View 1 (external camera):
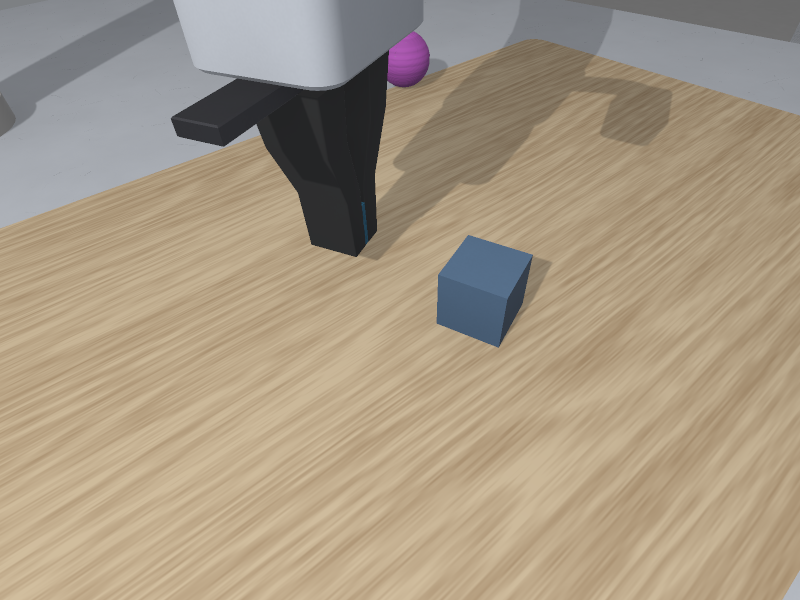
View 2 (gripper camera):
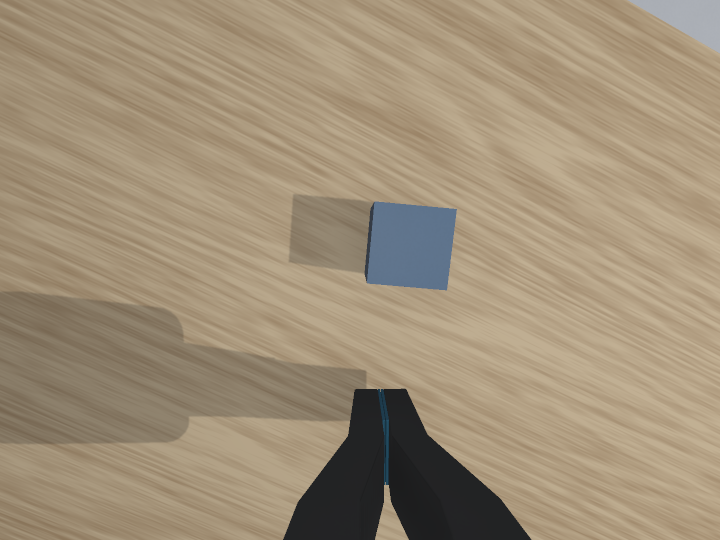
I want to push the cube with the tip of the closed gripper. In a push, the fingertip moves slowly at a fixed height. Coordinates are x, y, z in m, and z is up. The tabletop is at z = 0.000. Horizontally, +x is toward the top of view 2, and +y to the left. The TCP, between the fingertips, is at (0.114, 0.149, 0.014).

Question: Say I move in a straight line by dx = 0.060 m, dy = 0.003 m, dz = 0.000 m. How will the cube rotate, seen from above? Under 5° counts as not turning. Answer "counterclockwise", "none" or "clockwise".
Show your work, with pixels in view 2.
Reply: The push goes from (380, 416) to (372, 270).
In view 2, it goes mostly up.
The center of mass is at (404, 245).
The push's line passes left of the center of mass.
Pushing up, left of the center of mass, turns it clockwise.
Answer: clockwise

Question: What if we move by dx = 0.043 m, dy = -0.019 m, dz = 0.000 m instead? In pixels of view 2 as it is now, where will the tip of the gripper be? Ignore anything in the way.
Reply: (428, 315)

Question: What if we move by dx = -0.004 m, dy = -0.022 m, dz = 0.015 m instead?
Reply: (442, 449)

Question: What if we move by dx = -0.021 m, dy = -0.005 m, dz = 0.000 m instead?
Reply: (392, 463)

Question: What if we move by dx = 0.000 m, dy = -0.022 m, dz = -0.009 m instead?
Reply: (427, 404)

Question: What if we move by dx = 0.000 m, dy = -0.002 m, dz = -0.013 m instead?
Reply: (382, 399)
